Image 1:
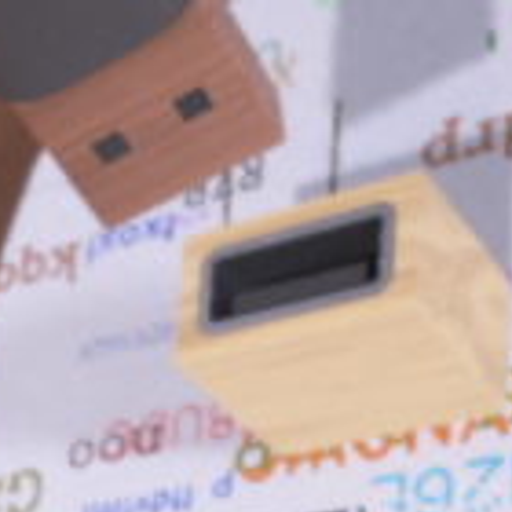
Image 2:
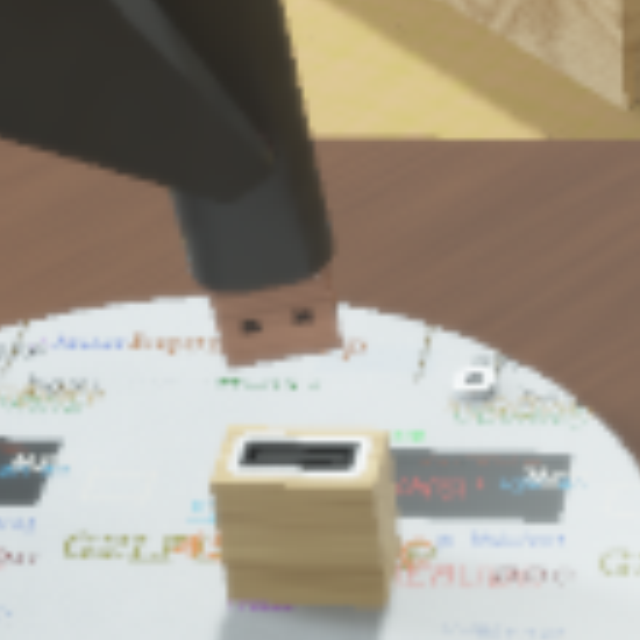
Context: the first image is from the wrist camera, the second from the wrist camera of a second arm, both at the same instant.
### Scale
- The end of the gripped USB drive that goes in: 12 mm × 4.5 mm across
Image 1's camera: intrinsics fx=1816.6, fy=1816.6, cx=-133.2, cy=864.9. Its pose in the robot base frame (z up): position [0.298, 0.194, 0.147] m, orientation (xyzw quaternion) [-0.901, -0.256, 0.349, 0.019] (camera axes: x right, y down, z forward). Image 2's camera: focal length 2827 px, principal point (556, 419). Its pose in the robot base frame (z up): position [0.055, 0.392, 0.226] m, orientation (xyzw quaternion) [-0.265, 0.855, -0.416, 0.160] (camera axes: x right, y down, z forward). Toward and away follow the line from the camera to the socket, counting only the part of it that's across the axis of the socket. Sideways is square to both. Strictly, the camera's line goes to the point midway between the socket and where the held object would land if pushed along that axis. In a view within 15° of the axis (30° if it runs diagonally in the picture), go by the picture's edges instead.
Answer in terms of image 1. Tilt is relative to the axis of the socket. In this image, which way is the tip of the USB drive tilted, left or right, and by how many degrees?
Left, 8 degrees
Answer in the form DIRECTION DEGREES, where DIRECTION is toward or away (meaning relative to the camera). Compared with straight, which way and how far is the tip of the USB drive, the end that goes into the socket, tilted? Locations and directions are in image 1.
toward 8
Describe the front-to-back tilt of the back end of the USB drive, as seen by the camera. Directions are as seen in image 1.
Leaning away from the camera
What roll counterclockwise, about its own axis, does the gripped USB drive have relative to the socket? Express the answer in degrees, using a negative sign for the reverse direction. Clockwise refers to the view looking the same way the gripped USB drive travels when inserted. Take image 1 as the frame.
15
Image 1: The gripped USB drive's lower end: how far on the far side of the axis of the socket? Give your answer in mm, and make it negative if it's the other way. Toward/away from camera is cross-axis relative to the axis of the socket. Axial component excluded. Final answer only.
-0.1
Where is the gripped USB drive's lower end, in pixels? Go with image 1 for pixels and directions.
(192, 165)
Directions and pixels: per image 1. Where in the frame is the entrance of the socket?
(293, 271)
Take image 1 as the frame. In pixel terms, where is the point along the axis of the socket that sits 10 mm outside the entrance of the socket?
(222, 197)
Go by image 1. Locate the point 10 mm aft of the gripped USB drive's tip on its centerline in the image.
(113, 46)
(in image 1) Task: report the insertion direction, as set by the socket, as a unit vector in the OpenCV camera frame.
[0.62, 0.21, 0.76]
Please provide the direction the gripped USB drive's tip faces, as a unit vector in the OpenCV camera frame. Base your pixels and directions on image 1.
[0.57, 0.39, 0.72]
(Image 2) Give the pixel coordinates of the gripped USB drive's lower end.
(283, 345)
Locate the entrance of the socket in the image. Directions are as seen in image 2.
(299, 455)
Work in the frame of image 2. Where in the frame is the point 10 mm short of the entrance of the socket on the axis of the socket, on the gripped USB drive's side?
(288, 378)
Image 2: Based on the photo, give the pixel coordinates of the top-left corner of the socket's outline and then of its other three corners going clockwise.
(245, 439), (361, 442), (353, 471), (236, 468)
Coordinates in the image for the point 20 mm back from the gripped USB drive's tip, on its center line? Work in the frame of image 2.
(249, 202)
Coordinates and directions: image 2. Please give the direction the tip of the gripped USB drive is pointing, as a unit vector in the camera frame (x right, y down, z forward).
[0.09, 0.67, 0.74]
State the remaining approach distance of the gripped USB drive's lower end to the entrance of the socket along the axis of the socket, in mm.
14.0 mm
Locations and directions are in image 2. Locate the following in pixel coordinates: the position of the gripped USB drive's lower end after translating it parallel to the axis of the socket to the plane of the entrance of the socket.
(298, 455)
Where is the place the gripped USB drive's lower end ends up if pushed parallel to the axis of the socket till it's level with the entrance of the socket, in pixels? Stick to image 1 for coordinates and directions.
(294, 271)
